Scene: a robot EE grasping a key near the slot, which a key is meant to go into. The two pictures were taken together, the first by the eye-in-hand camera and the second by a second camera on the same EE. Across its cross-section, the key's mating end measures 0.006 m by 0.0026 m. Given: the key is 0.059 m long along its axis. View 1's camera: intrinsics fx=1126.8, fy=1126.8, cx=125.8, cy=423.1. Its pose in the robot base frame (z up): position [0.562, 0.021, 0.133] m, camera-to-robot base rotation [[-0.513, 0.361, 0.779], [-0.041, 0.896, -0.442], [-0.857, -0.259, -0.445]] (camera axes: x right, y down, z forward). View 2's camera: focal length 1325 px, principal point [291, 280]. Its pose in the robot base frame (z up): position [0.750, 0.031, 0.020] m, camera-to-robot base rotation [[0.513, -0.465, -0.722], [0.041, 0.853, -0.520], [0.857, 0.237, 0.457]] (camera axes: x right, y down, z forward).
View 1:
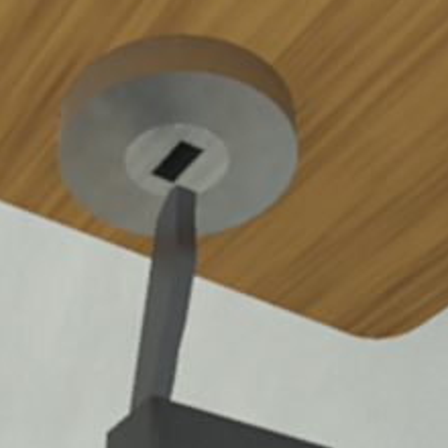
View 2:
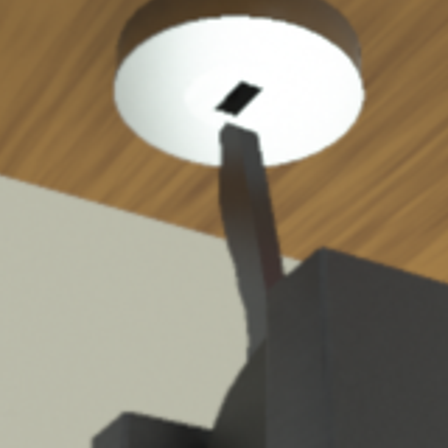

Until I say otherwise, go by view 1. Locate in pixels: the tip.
[183, 190]
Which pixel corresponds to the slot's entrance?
[177, 161]
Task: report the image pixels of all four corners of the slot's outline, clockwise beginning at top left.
[181, 139], [205, 149], [173, 183], [149, 173]
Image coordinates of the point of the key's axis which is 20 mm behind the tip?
[160, 355]
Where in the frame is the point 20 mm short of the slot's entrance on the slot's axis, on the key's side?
[179, 304]
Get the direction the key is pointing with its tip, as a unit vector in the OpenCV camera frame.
[0.14, -0.95, 0.27]
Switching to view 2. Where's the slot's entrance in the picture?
[238, 98]
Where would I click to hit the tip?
[232, 129]
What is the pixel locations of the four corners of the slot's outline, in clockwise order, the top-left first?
[240, 78], [266, 87], [237, 117], [211, 109]
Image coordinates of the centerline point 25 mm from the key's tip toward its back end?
[260, 298]
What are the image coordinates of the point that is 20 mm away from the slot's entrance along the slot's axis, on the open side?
[237, 254]
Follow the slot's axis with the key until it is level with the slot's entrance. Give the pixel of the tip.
[232, 98]
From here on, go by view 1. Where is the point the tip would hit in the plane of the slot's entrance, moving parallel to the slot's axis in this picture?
[182, 162]
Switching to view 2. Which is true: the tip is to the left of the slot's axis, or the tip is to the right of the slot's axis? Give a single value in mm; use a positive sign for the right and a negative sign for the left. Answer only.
-0.7
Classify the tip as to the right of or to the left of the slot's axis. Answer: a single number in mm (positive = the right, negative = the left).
-0.7
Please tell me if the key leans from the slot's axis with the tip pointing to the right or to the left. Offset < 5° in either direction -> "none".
left
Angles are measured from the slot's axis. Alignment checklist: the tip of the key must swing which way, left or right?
right
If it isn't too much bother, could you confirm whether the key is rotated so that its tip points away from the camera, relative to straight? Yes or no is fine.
Yes
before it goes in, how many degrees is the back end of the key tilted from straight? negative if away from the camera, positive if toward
+14°
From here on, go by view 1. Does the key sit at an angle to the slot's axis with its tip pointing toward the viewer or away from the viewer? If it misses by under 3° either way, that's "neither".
toward
